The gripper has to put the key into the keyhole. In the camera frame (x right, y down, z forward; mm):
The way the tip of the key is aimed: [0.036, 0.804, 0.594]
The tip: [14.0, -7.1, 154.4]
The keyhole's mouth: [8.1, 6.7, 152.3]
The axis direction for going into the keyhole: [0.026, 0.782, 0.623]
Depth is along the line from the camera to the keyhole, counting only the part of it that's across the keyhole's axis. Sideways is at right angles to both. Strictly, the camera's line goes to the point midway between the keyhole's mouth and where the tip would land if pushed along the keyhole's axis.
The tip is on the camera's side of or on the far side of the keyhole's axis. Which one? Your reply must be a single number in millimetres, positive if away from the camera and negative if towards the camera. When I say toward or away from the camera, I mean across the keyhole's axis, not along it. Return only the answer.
10.7
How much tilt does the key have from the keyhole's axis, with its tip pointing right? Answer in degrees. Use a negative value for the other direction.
1
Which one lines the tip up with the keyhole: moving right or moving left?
Left
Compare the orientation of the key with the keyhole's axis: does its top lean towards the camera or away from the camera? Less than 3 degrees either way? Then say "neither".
neither
